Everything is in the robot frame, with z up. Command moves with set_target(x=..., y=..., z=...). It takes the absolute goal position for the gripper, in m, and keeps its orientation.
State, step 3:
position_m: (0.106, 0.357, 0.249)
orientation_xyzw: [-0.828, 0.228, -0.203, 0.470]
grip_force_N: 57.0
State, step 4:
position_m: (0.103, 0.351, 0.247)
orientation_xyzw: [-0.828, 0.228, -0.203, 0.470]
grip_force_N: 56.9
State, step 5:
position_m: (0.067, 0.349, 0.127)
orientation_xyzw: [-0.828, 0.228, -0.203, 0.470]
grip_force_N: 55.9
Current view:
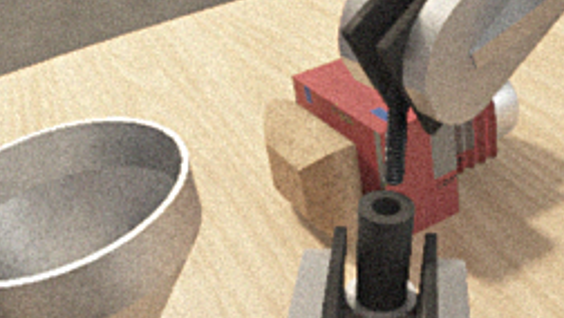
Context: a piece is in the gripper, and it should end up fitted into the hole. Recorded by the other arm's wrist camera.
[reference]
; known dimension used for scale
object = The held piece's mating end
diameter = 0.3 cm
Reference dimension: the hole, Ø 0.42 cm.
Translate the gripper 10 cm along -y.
set_target(x=0.067, y=0.249, z=0.127)

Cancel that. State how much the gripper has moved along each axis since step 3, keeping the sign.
(-0.039, -0.008, -0.122)
